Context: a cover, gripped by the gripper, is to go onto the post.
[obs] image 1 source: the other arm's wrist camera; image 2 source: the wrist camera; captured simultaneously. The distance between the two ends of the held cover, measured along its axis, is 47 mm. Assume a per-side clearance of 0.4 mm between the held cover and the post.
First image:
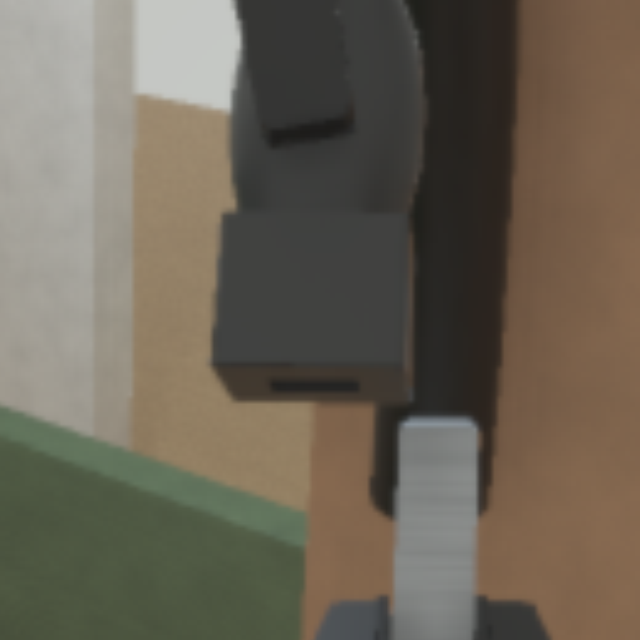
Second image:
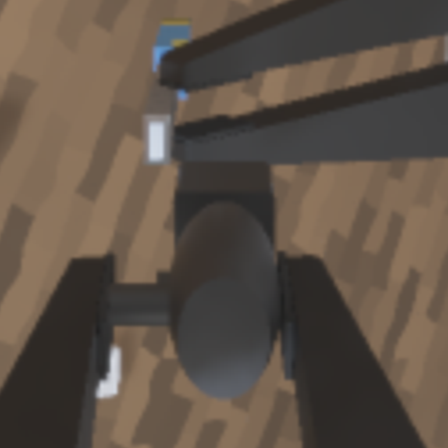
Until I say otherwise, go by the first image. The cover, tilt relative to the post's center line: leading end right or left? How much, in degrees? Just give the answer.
1° right

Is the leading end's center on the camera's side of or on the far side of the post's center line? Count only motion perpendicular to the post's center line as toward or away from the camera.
Camera's side

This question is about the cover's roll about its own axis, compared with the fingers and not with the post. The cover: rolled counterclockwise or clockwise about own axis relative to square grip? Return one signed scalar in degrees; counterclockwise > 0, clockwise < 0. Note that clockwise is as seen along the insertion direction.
0

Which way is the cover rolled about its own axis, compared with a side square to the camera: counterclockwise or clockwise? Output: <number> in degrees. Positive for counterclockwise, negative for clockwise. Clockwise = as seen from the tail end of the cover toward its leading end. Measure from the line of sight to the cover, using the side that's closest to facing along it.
-7

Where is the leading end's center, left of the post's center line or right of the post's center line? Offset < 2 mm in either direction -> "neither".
Left

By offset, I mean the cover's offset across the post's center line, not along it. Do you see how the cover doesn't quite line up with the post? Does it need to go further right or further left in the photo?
It needs to go further right.
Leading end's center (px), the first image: (314, 386)
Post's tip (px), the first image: (440, 421)
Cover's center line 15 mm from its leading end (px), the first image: (320, 256)
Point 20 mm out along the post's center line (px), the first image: (445, 259)
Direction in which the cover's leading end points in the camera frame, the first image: [-0.02, 0.94, -0.33]
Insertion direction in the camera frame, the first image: [-0.03, 0.95, -0.31]
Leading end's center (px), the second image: (224, 217)
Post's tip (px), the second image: (156, 141)
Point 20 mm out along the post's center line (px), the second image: (149, 173)
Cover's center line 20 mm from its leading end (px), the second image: (224, 260)
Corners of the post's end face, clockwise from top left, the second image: (149, 122), (162, 123), (162, 160), (149, 160)
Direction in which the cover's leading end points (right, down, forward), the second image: [0.02, -0.17, 0.99]
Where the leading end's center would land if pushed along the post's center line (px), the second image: (224, 215)
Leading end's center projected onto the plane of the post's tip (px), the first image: (314, 394)

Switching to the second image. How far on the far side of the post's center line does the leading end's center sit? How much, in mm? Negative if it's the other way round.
13

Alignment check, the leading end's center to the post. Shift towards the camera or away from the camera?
Towards
